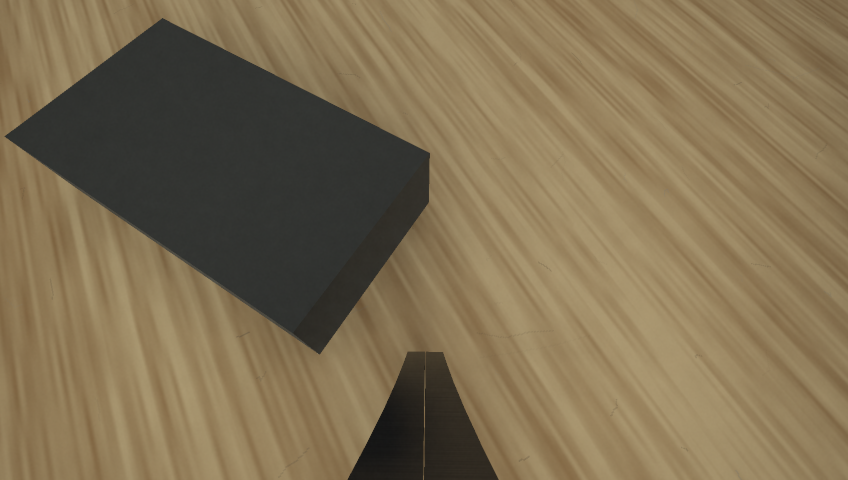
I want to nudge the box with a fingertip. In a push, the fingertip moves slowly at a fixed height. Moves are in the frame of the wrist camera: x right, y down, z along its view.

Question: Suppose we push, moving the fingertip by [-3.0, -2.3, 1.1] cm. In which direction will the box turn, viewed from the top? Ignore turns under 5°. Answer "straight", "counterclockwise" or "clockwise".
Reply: straight
